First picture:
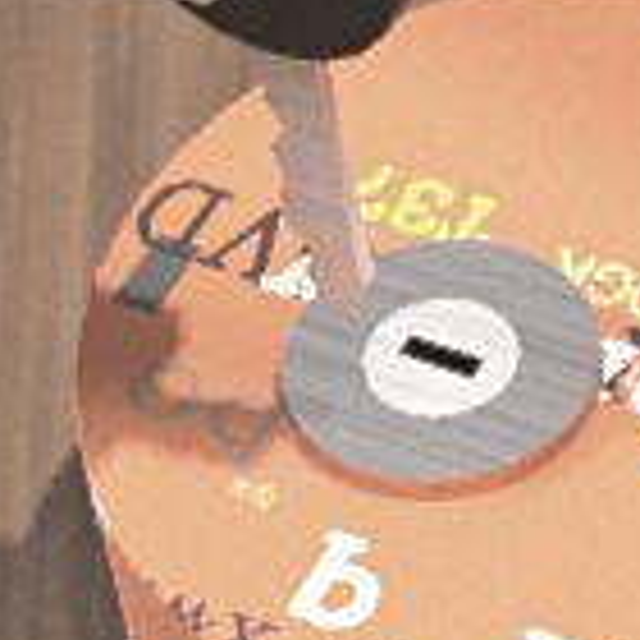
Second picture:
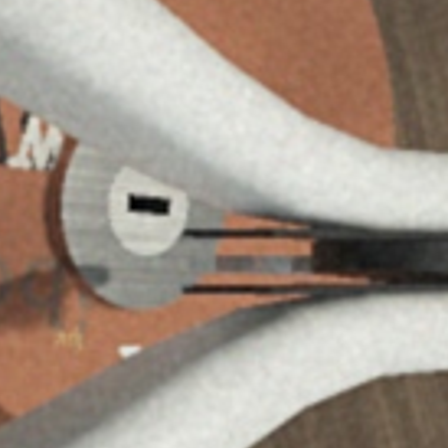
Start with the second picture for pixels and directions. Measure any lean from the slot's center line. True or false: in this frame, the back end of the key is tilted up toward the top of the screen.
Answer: True

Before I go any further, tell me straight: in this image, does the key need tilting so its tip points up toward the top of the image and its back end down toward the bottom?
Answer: Yes

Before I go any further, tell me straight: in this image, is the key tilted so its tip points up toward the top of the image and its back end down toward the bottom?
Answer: No

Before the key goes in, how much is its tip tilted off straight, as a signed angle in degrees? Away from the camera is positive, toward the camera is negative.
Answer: +4°

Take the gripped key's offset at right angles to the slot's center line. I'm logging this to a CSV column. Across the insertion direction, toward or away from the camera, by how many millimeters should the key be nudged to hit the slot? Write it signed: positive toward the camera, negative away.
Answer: -3.6

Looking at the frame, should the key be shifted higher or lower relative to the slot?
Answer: Higher

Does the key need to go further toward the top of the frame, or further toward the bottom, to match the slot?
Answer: Further toward the top
